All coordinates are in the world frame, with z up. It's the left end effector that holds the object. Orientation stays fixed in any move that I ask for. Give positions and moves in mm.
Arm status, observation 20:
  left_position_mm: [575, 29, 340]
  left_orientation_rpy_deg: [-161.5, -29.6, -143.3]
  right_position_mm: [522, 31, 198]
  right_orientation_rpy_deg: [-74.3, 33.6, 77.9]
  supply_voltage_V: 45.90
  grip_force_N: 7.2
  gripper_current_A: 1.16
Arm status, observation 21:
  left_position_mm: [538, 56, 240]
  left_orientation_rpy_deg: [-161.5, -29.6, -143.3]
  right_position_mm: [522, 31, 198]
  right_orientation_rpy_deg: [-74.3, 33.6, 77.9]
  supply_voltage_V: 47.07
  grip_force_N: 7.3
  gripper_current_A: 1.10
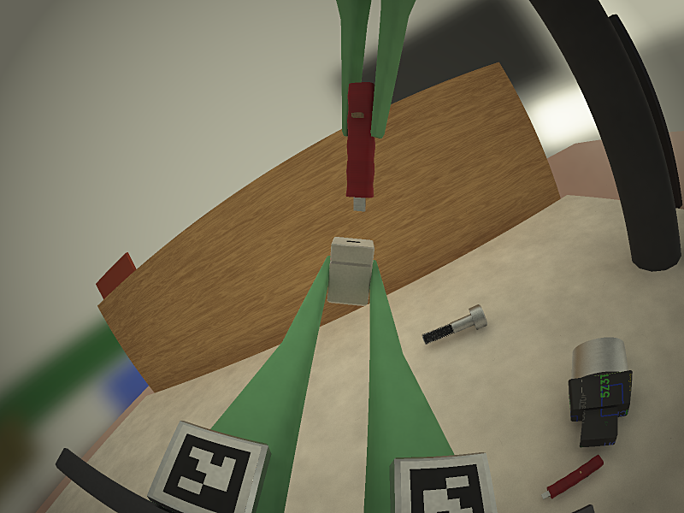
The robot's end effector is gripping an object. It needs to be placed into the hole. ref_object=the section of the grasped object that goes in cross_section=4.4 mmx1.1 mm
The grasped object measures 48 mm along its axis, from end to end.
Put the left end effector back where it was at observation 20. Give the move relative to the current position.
[37, -27, 100]
